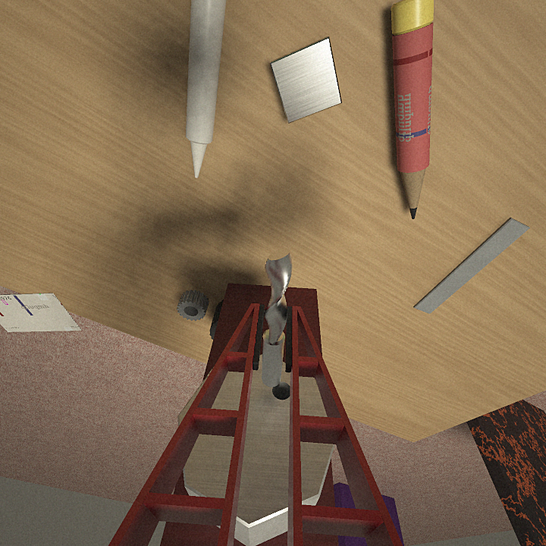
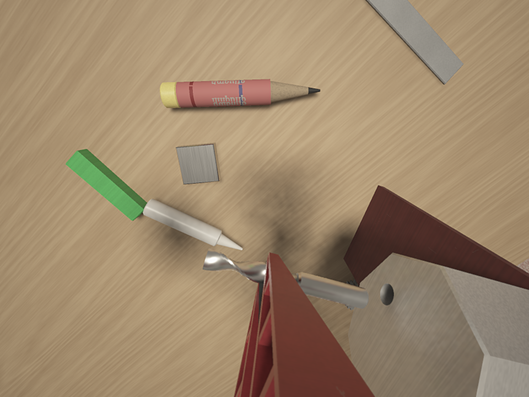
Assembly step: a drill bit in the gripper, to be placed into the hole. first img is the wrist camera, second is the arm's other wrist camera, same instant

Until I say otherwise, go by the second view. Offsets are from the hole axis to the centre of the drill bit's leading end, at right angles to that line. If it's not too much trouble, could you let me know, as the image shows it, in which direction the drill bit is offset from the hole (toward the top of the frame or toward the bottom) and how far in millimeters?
Toward the bottom of the frame, 4.1 mm
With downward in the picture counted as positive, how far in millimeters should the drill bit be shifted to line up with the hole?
-4.1 mm
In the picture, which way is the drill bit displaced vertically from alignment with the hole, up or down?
Down
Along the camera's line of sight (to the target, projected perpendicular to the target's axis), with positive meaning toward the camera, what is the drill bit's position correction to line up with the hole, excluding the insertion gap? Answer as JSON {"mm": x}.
{"mm": 3.6}
